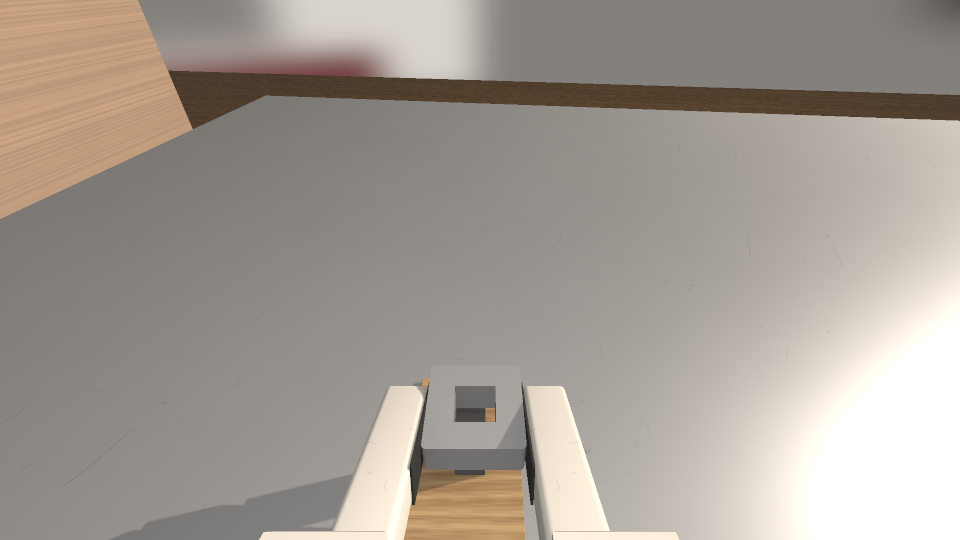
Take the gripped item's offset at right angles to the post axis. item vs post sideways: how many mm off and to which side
1.9 mm, right

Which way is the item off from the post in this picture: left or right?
right

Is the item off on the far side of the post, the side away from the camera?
No

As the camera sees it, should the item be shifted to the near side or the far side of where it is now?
the far side

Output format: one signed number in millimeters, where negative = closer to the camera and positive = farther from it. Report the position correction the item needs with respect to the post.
9.2
